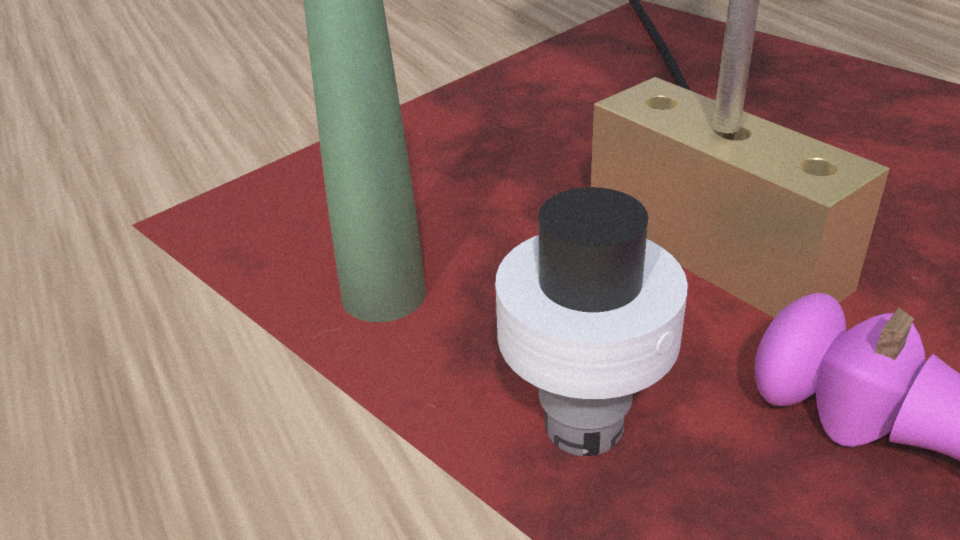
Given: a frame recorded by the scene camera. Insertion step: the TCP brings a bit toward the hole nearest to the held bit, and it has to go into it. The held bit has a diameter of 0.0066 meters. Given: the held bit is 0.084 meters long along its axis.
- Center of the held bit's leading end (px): (725, 129)
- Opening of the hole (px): (734, 132)
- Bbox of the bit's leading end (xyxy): [715, 124, 737, 134]
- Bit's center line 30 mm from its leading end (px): (742, 10)
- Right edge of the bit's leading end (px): (736, 130)
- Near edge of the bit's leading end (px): (725, 134)
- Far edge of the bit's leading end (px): (726, 124)
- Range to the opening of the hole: 22.5 cm
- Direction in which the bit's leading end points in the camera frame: [0.04, 0.80, 0.60]
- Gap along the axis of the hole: 0.6 mm
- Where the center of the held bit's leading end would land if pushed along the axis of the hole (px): (725, 131)
